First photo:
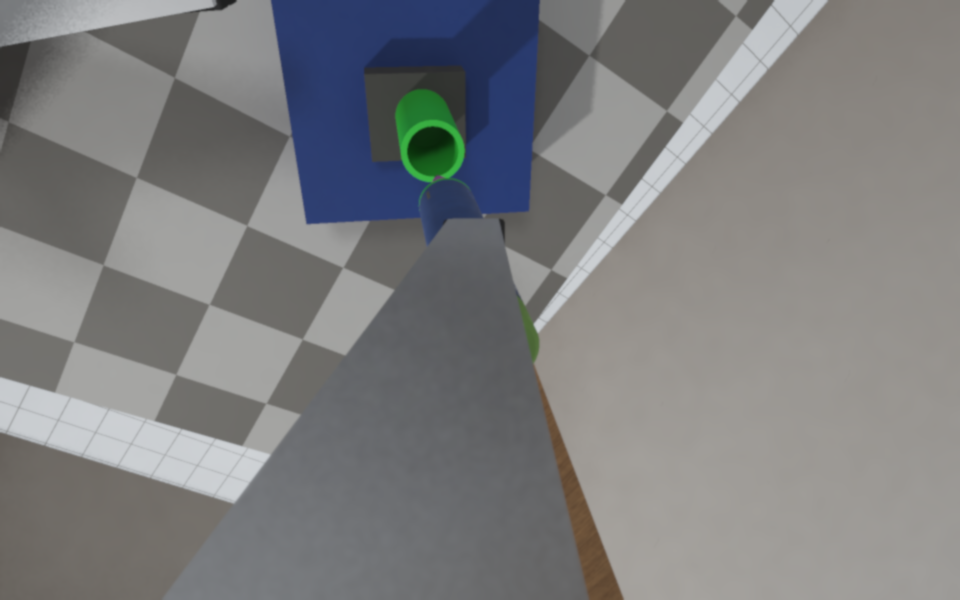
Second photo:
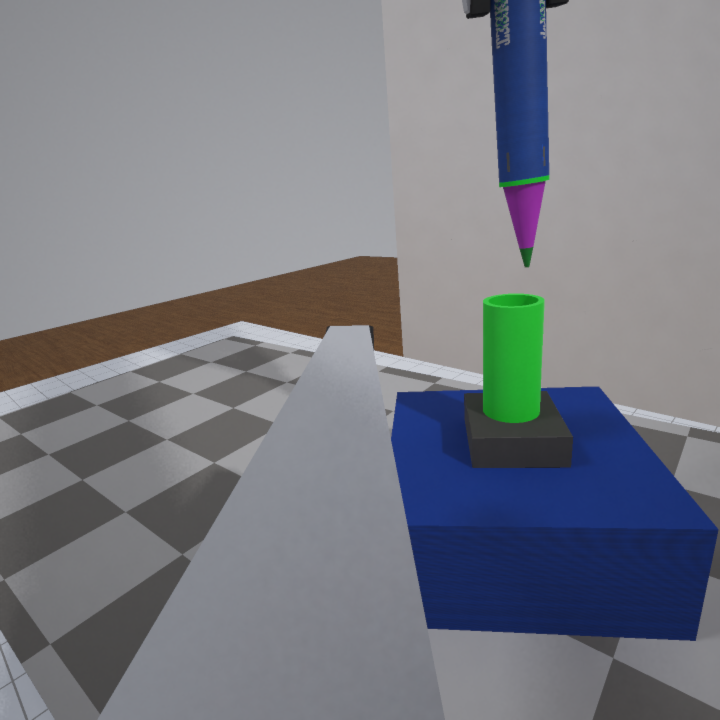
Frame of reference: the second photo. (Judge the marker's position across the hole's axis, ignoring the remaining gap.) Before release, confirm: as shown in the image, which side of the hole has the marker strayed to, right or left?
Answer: Right
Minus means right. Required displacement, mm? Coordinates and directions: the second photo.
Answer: 4.9 mm
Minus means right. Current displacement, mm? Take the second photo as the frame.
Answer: -4.9 mm
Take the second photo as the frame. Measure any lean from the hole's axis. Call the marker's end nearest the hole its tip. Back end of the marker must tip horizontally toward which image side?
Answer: Right
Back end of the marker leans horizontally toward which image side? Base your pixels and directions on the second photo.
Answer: Left
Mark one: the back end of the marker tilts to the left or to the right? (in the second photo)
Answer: left
